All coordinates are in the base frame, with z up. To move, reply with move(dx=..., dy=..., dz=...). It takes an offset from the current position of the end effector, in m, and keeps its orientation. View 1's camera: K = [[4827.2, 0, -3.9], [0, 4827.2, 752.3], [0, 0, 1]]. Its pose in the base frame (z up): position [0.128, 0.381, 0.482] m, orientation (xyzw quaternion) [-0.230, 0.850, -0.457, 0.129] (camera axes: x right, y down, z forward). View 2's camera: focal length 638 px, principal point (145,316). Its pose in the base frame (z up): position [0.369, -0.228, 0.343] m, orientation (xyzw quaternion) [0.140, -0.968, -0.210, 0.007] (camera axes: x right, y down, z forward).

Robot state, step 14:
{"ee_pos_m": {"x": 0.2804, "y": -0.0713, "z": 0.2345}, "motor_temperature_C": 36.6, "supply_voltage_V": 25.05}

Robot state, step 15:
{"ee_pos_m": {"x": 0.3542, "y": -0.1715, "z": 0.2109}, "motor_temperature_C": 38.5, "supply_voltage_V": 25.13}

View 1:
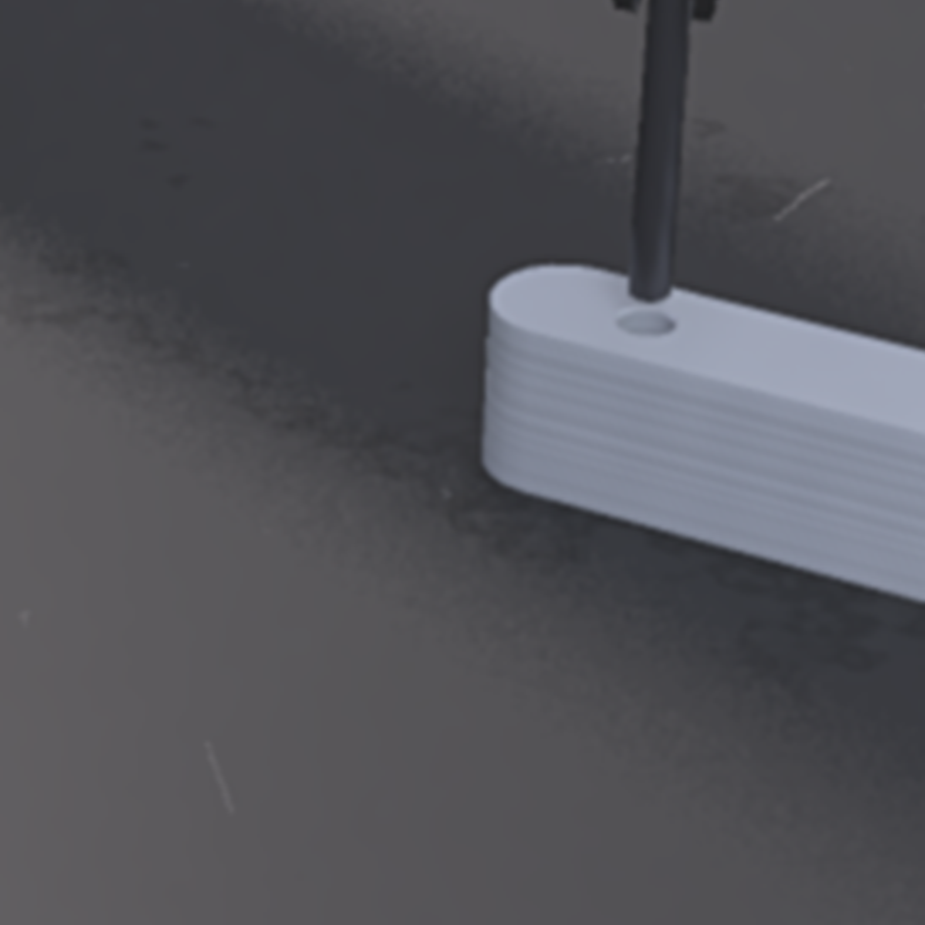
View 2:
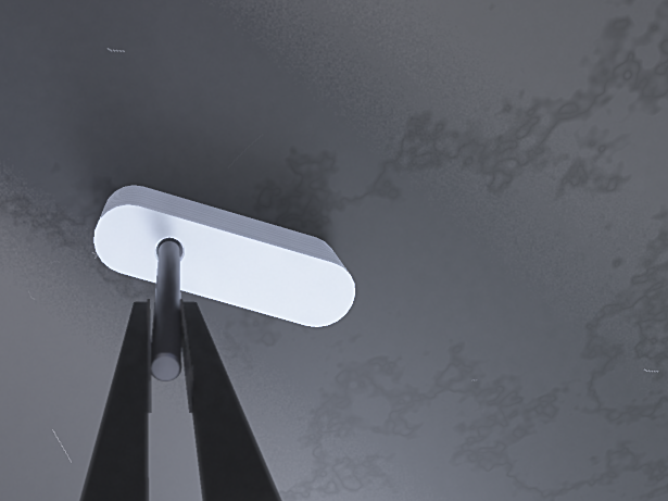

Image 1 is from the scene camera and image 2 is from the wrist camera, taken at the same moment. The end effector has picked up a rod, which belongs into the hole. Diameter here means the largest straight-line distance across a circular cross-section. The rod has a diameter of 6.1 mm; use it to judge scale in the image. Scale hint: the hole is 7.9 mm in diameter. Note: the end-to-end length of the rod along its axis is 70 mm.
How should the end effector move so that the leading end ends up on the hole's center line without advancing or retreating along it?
move(dx=-0.0004, dy=0.0011, dz=0.0000)

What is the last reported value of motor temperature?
38.5 C

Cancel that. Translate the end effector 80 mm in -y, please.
move(dx=0.0000, dy=-0.0800, dz=0.0000)
